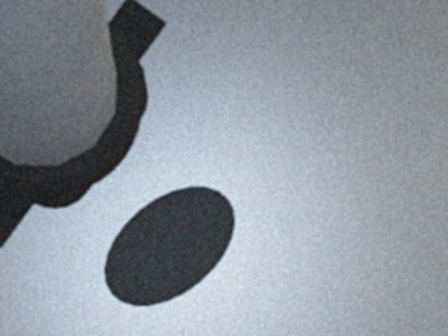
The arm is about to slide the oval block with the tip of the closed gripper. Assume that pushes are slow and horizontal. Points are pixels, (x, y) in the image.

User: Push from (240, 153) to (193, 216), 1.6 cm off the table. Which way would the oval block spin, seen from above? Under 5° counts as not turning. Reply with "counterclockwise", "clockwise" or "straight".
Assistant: straight
